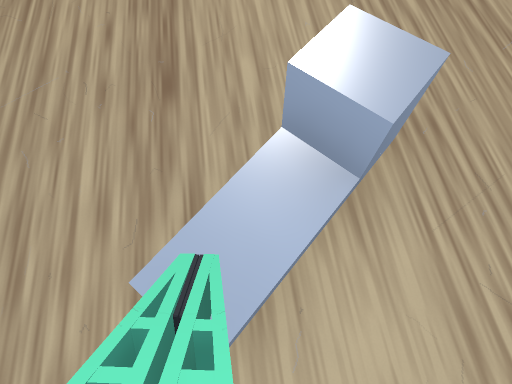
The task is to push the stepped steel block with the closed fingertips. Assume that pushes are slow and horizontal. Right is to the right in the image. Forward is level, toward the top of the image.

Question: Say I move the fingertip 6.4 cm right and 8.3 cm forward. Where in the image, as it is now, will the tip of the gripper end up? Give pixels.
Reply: [364, 75]

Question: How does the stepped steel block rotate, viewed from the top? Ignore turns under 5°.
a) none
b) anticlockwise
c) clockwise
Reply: a
